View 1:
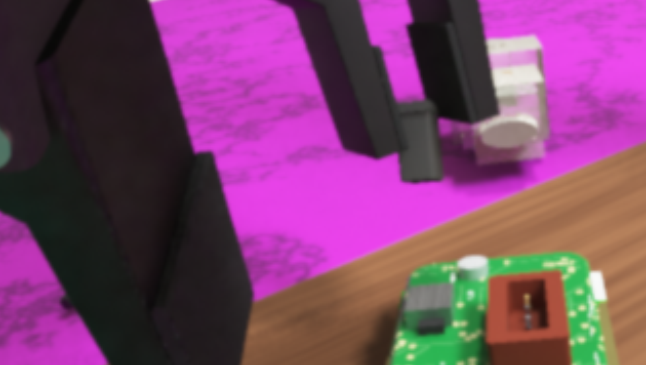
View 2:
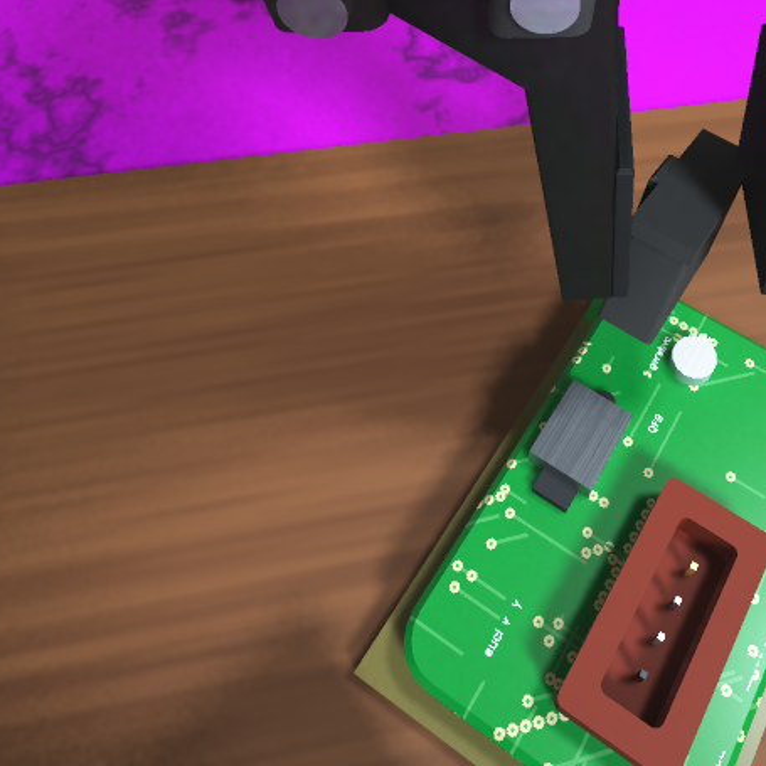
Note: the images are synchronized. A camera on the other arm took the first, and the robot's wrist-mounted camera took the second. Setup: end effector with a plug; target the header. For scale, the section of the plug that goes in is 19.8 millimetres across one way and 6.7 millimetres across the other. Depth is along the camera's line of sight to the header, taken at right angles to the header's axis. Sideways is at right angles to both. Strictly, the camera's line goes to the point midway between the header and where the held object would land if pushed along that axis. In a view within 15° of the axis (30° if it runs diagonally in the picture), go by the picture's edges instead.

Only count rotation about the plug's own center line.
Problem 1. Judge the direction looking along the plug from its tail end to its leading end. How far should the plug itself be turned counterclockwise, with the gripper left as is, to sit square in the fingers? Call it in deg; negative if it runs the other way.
27.8
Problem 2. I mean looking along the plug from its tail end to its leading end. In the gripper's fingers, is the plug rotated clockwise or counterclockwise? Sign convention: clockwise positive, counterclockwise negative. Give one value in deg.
27.8
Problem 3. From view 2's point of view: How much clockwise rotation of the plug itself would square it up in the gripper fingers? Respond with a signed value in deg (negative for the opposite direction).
-27.8
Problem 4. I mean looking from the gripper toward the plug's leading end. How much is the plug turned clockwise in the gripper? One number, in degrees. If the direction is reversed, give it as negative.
27.8
